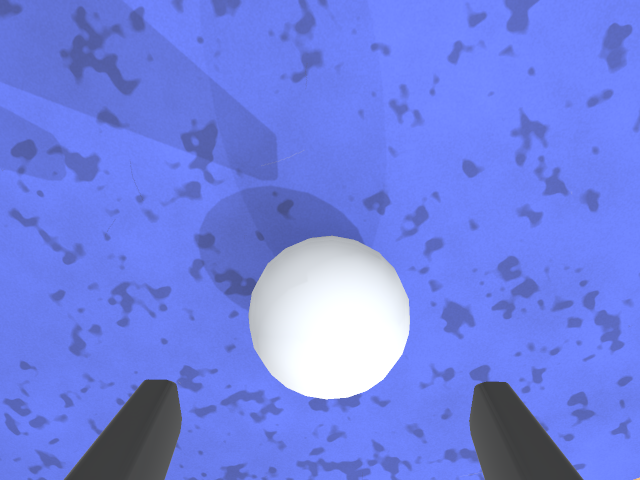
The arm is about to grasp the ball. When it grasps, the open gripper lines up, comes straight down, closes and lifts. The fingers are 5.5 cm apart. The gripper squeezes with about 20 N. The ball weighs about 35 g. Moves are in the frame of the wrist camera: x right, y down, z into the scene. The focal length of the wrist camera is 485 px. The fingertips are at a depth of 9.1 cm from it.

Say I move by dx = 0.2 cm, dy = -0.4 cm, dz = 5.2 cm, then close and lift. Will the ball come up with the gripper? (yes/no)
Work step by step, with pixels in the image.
Open fingertips: (236, 329) and (423, 330)
Their height above the table: 2.9 cm
Way in: clear.
The fingers overlap it by 1.9 cm from their tips.
Width at the pads: 4.6 cm
Once gripped, the pads press on it about 10° from head-on.
Weight: about 35 g
Center of mass: (329, 315), 0.1 cm horizontally from the middle of where it's gripped
The pads can hold that.
Answer: yes

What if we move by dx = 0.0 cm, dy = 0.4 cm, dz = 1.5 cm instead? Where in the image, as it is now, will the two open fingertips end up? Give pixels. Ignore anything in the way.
(199, 399) and (450, 401)

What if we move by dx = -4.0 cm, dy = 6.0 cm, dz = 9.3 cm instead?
(146, 478) and (290, 479)
